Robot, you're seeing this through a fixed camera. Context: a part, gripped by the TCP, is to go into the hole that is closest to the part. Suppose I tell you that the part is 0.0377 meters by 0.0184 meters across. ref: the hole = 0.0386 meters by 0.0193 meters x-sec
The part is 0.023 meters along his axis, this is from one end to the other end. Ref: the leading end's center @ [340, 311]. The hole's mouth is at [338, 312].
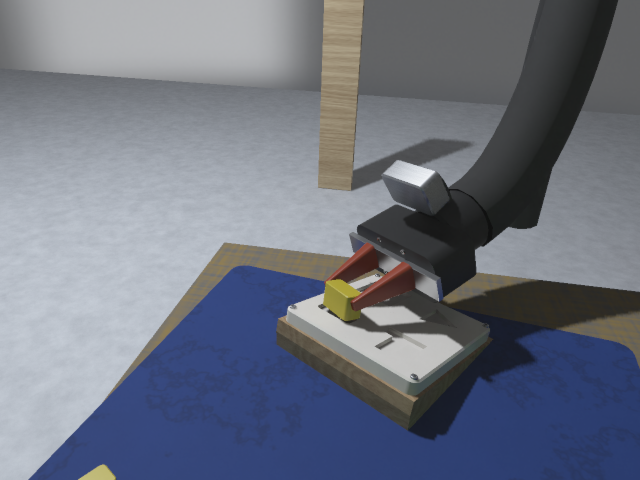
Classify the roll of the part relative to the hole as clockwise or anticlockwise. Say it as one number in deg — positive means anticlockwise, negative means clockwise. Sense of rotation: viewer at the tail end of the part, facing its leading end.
-16.3
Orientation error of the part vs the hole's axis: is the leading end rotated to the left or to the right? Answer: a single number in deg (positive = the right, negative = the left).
2.1
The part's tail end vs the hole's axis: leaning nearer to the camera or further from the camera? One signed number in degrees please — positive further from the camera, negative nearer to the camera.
1.6
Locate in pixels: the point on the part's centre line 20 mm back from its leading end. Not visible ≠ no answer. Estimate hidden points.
[343, 291]
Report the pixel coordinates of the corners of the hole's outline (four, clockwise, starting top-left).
[316, 306], [329, 301], [361, 318], [348, 324]
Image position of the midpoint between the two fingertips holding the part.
[338, 296]
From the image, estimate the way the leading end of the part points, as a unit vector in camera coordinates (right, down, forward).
[-0.13, 0.94, 0.30]
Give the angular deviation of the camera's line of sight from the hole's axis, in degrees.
62.8 degrees
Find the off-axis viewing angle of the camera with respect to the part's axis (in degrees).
64.5 degrees
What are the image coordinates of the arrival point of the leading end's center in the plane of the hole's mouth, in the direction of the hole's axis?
[340, 313]
